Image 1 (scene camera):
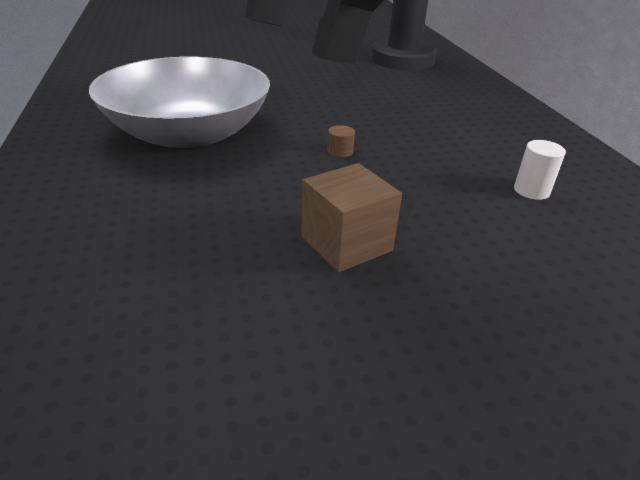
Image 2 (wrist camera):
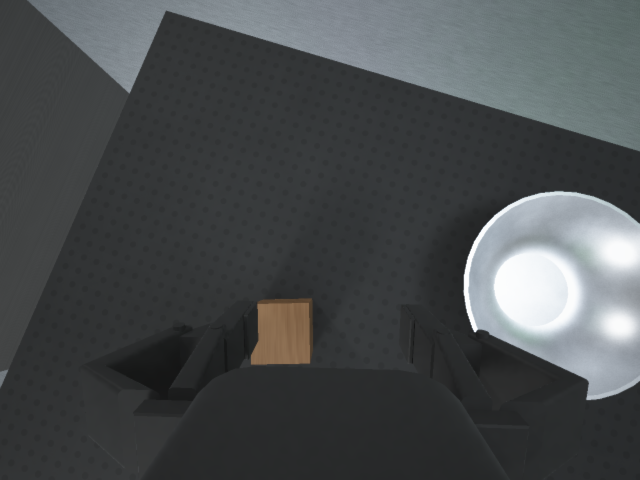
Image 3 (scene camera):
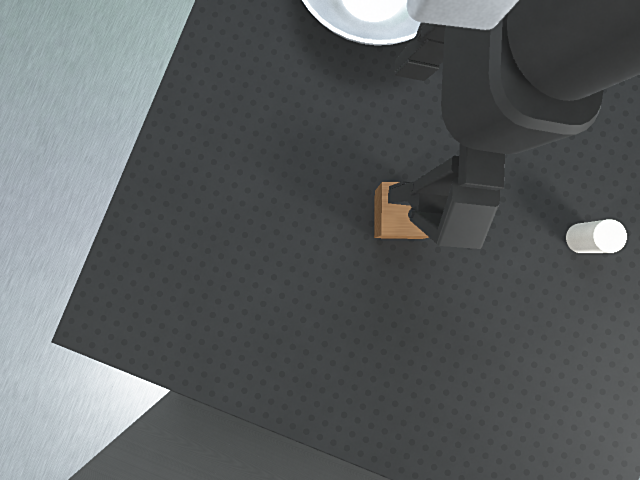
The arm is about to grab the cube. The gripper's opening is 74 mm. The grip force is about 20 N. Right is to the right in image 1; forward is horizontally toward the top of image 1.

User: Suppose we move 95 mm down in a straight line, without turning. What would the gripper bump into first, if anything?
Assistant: The cube
